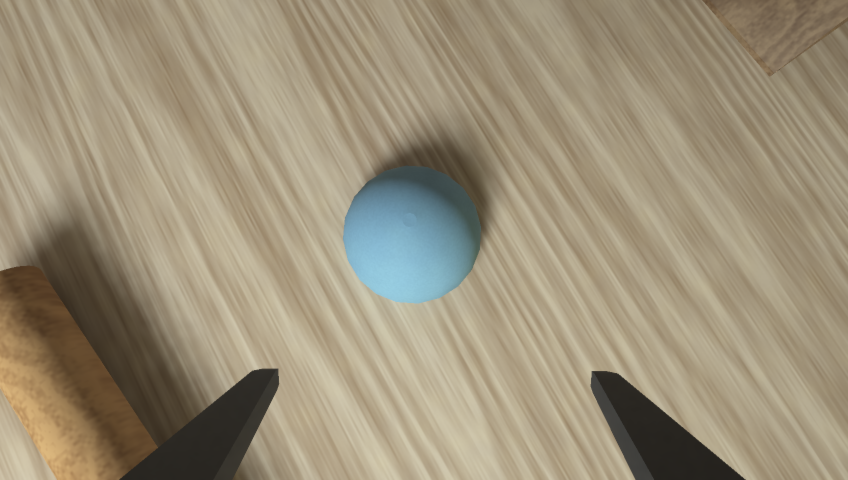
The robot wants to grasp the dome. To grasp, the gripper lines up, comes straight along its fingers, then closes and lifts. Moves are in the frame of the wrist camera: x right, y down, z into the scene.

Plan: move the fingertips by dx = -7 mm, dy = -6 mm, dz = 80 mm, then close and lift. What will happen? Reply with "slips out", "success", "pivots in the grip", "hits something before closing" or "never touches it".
never touches it

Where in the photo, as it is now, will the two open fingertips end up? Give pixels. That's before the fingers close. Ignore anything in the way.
(316, 304) and (502, 305)

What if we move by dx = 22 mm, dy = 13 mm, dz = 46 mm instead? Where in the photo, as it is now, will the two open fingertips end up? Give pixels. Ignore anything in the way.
(401, 386) and (627, 388)

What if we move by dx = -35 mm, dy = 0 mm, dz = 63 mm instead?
(211, 329) and (415, 330)

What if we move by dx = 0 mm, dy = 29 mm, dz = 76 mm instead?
(335, 412) and (525, 414)

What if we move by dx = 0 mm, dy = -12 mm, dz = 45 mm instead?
(318, 295) and (545, 297)
